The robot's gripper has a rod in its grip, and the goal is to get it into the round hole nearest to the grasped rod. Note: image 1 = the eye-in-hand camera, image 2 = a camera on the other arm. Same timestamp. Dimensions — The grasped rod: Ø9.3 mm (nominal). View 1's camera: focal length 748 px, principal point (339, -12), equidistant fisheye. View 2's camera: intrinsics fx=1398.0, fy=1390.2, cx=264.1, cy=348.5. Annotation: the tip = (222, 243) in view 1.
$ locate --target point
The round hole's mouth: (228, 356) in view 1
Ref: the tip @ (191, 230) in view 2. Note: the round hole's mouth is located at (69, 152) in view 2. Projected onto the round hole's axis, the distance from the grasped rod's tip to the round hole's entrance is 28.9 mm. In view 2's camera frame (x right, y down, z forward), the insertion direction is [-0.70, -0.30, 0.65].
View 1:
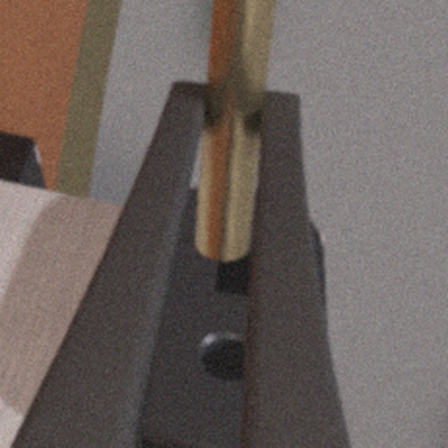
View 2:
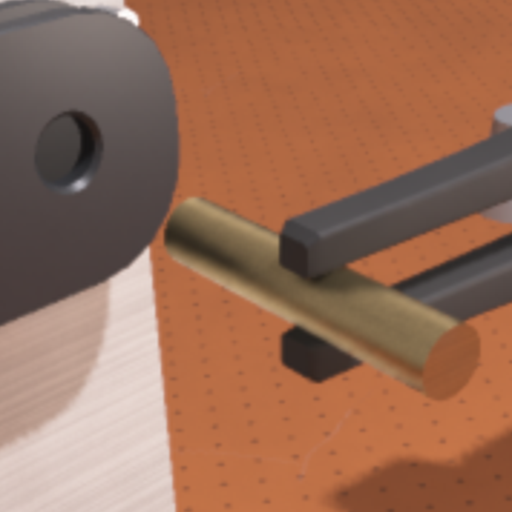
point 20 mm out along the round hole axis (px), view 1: (239, 290)
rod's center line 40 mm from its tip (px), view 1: (241, 32)
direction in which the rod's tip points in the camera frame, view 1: [-0.14, 0.94, 0.31]
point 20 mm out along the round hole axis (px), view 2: (158, 182)
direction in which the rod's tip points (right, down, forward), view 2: [-0.64, -0.37, 0.68]
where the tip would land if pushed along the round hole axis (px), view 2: (60, 183)
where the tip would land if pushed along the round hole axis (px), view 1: (208, 344)

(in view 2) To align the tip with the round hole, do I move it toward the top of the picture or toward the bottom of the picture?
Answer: up

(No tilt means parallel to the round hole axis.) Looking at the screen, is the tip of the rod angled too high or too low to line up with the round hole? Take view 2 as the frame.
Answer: Too high

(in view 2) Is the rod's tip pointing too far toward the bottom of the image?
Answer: No

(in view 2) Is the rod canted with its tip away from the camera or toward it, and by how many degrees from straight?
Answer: Tip away from the camera, 3.0°

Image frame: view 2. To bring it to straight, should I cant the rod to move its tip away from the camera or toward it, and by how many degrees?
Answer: Tip toward the camera, 3.0°

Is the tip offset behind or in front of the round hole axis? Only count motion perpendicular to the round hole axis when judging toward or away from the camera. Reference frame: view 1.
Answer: behind

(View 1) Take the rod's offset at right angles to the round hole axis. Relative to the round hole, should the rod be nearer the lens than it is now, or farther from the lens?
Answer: Nearer
